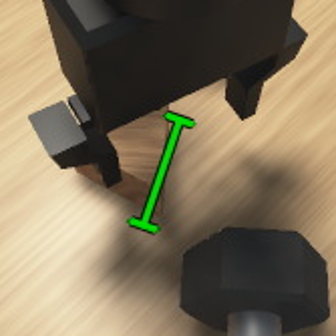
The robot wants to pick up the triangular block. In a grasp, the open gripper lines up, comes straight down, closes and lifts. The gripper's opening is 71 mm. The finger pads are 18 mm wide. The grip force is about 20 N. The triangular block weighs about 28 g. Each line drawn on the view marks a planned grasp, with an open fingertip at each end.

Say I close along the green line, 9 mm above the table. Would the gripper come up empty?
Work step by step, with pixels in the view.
Open fingertips: [143, 225] and [179, 119]
Way in: clear.
The fingers overlap it by 25 mm from their tips.
Width at the pads: 51 mm
Once gripped, the pads press on it head-on.
Weight: about 28 g
Center of mass: [133, 160], 15 mm horizontally from the middle of where it's gripped
The pads can hold that.
Answer: No.
